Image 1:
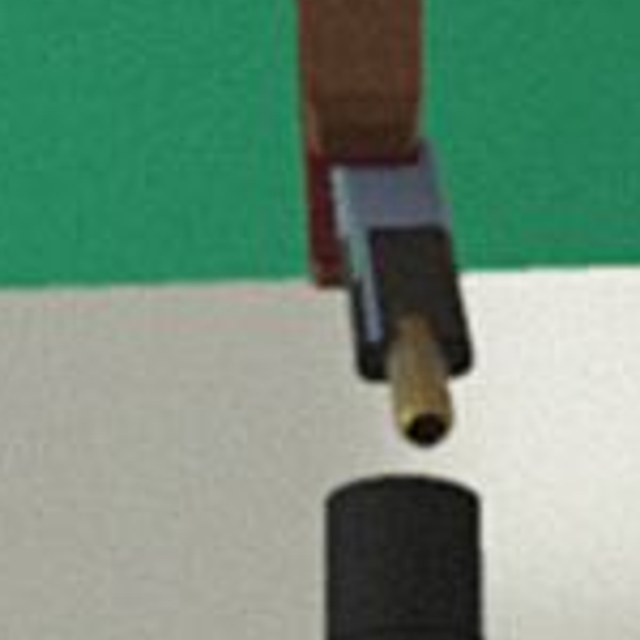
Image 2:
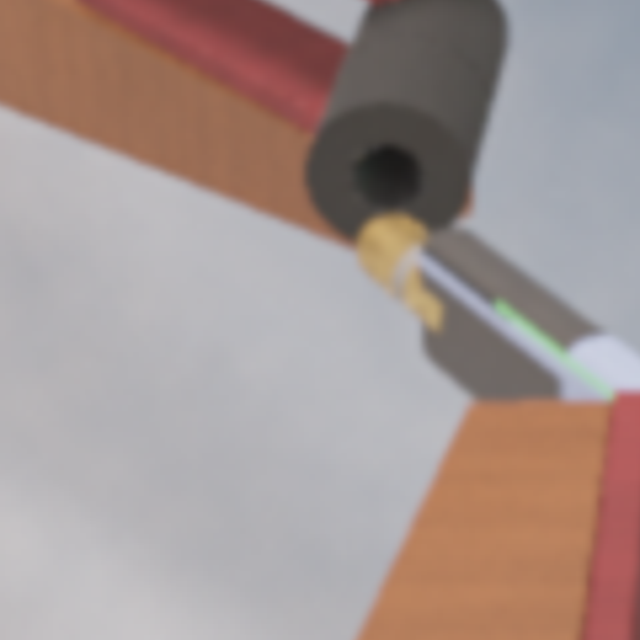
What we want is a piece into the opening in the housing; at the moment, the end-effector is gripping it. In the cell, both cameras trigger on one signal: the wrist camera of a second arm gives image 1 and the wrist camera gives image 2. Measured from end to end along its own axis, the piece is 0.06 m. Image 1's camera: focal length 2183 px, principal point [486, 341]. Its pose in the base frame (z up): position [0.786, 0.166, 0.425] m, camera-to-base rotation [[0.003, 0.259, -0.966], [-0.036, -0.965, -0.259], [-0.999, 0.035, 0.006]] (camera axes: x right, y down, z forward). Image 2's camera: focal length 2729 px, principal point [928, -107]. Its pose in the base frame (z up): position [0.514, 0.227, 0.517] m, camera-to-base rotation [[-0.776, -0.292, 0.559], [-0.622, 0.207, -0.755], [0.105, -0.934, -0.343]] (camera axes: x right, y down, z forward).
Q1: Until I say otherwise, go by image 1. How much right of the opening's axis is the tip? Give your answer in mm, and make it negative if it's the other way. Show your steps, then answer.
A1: Tip at [426, 430], opening at [403, 503]
Gap along the axis ≈ 5.8 mm
Pushed straight in, it lands at [427, 505]
Its miss has a component of 24.2 px right
Scale that way ≈ 14.07 px/mm
Offset = 24.2 / 14.07 = 1.7 mm
Answer: +1.7
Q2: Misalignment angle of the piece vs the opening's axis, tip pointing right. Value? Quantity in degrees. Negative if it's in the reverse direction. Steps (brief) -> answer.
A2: Tip at [426, 430]
30 mm back along its center line: [395, 237]
If it were straight, that would be at [422, 79]
The difference has a component of 28.2 px left
At about 12.32 px/mm, that's 28.2 / 12.32 = 2.3 mm
Its rear end leans asin(2.3 / 30) = 4° that way, so its tip points right
Answer: +4
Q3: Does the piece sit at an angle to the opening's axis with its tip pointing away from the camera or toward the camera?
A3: Toward
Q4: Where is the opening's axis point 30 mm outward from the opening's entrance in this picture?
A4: [400, 140]
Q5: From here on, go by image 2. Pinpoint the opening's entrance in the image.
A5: [387, 177]
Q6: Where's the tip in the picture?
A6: [381, 241]
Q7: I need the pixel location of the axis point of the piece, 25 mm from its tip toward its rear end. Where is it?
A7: [565, 388]
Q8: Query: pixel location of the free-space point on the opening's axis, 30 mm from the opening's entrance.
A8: [309, 415]
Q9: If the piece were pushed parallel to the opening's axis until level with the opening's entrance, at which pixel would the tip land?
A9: [393, 200]
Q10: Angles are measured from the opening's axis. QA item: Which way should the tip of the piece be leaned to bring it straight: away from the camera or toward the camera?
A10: The tip should be leaned 15° toward the camera.
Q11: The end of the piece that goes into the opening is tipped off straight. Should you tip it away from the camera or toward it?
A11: toward
